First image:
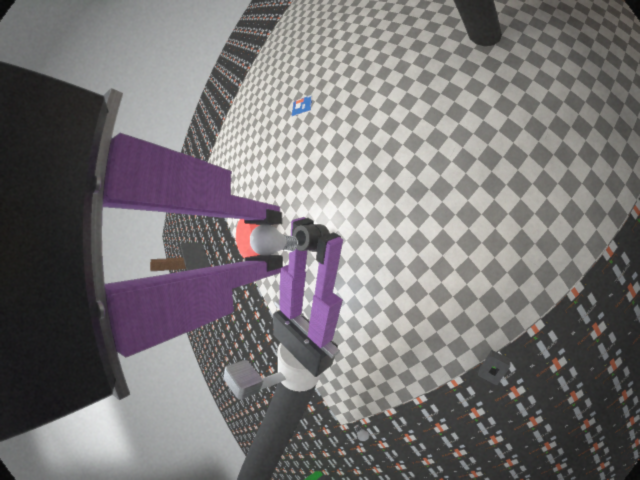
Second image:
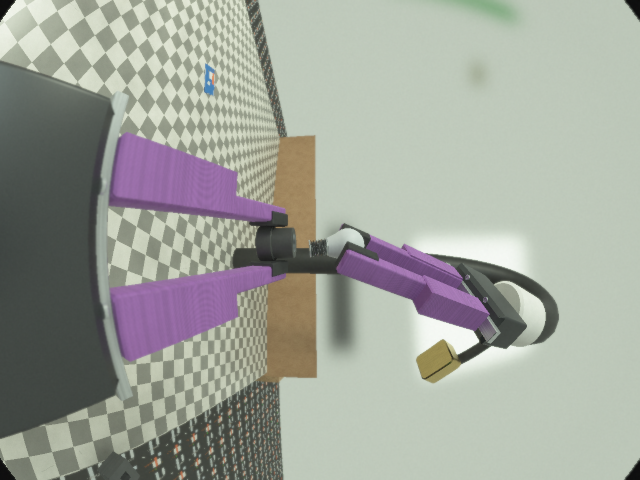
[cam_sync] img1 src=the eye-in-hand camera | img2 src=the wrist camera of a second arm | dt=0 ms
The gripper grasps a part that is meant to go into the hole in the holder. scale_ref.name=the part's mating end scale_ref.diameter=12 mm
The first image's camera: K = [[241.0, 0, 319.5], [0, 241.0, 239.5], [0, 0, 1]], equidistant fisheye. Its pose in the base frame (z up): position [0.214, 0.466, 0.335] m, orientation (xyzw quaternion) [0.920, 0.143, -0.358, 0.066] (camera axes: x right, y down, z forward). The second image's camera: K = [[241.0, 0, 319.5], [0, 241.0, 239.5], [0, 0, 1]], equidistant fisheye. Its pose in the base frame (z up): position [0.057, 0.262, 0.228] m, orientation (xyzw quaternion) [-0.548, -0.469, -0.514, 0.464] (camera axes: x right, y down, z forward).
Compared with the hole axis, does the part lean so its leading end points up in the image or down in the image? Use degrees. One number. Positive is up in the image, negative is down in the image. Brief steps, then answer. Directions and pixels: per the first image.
Leading end at [293, 243]
30 mm back along its center line: [260, 239]
If it were straight, that would be at [260, 245]
The difference has a component of 5.9 px up in the image
At about 1.45 px/mm, that's 5.9 / 1.45 = 4.1 mm
Its tail end leans asin(4.1 / 30) = 8° that way, so its leading end points down in the image
So: -8
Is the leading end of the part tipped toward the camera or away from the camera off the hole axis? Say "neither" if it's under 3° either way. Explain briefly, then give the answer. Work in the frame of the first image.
If it were straight, the part would be seen about 50° from end-on
It's seen about 50° from end-on
Its tail end leans 50 - 50 = 0°
So: neither
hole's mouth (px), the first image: [300, 238]
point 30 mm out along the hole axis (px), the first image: [269, 238]
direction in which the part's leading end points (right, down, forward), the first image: [0.68, 0.12, 0.73]
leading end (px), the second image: [309, 248]
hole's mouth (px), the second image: [294, 242]
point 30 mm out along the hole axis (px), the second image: [339, 241]
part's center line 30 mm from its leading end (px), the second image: [353, 244]
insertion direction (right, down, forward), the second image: [-1.00, 0.04, 0.04]
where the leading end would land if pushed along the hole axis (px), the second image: [293, 249]
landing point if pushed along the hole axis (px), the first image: [302, 243]
